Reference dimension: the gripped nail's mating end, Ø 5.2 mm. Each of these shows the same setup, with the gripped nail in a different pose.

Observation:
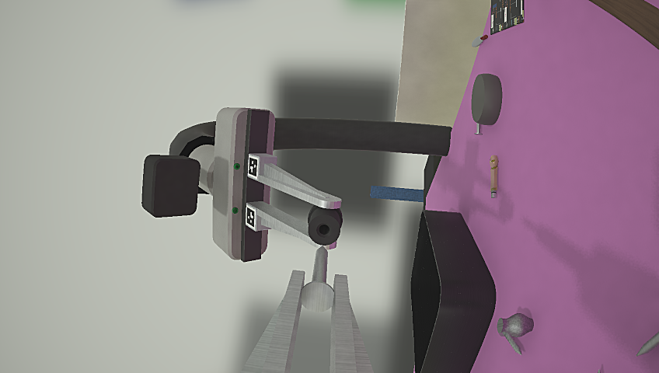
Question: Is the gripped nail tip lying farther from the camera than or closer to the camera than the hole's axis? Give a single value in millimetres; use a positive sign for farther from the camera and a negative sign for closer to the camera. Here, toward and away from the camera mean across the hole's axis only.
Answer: 0.0

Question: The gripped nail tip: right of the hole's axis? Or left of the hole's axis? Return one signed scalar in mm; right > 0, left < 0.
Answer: 0.0

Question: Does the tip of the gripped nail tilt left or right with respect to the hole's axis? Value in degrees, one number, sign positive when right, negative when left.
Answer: 0

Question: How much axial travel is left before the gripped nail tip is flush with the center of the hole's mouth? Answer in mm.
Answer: 23.0 mm

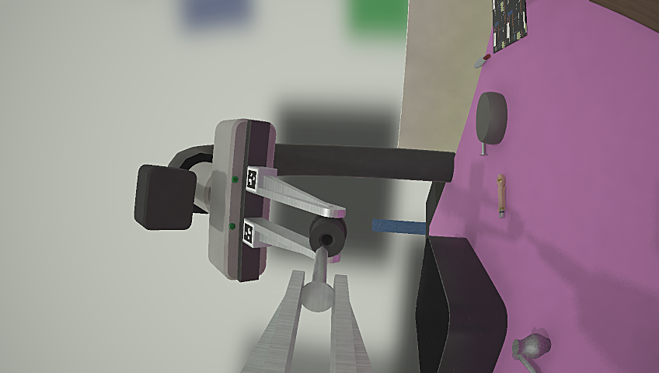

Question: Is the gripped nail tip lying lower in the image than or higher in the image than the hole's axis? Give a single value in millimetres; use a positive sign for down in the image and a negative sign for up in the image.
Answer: 1.1

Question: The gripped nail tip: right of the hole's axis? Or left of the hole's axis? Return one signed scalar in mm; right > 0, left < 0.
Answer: -1.9

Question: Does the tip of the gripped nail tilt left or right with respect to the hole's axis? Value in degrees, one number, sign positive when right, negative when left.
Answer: 0

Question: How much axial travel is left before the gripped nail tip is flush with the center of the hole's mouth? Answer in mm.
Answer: Hard to tell from nearly end-on: about 0 to 13 mm. A look from the side would help.

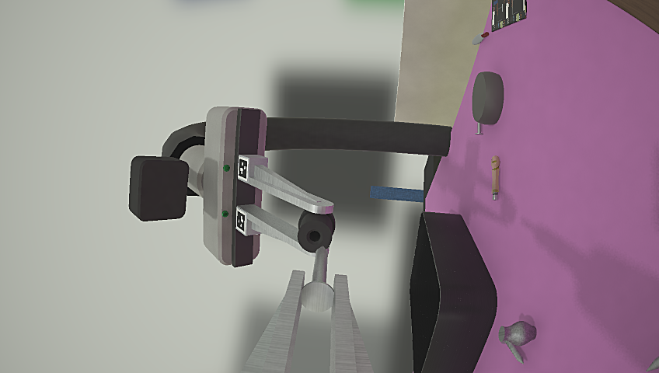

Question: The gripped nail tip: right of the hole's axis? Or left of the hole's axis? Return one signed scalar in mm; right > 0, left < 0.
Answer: 4.2

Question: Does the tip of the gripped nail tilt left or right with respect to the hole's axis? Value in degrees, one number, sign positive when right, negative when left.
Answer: 0

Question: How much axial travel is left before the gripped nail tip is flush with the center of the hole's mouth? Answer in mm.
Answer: 11.2 mm
